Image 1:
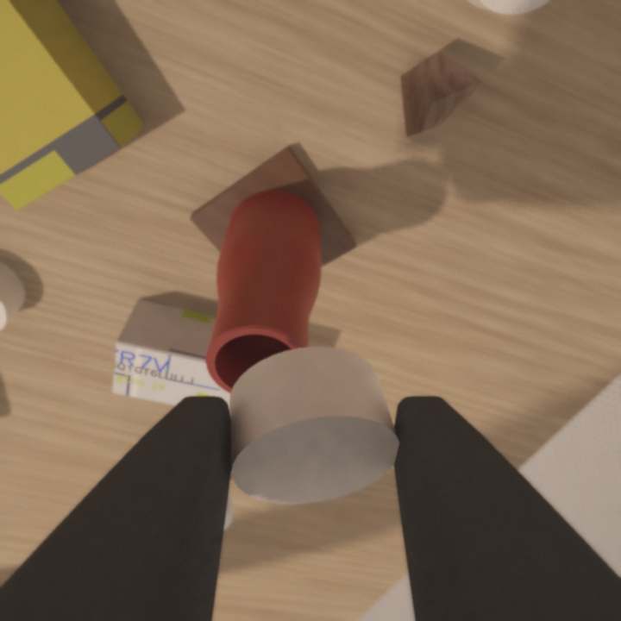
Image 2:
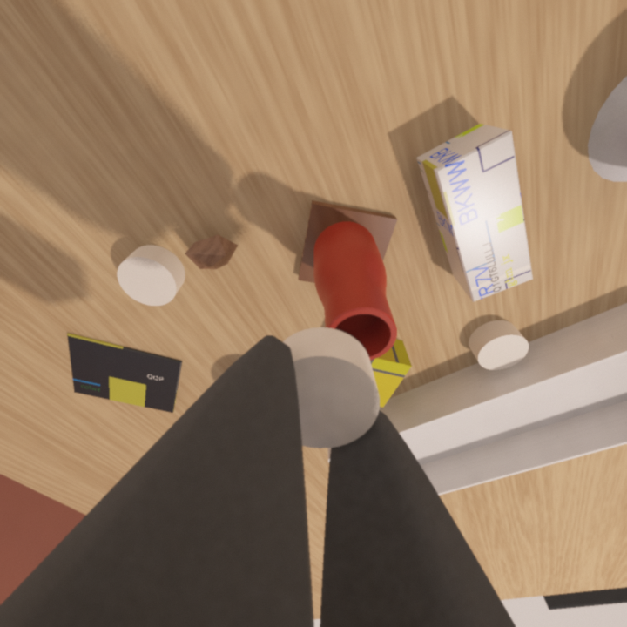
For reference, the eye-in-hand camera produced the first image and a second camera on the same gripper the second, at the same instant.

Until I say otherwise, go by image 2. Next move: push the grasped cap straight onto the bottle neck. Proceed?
No. Swing the grasped cap's tail end 11° away from the viewer, pivoting on its leading end. Shift the grasped cap 12.6 mm to the right and 3.5 mm away from the viewer. Then slide it straight on.
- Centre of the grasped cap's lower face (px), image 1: x=305, y=396
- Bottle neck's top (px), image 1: x=257, y=366
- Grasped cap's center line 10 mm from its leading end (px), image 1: x=314, y=446
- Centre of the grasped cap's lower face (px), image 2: x=320, y=371
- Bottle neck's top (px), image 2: x=361, y=337
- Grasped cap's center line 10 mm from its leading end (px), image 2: x=320, y=396
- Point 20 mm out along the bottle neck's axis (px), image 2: x=371, y=388
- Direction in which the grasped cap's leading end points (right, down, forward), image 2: [0.02, -0.42, 0.91]
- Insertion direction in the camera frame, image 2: [0.00, -0.59, 0.81]
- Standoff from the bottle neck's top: 15.8 mm
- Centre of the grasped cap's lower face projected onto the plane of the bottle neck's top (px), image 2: x=319, y=333
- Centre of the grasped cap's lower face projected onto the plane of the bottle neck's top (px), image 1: x=305, y=338

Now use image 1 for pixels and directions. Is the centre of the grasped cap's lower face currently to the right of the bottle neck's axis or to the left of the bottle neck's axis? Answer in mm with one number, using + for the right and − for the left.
9.6

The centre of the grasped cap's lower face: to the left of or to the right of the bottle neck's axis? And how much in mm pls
9.6 mm right

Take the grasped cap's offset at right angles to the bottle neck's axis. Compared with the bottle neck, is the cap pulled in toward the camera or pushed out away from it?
Pulled in
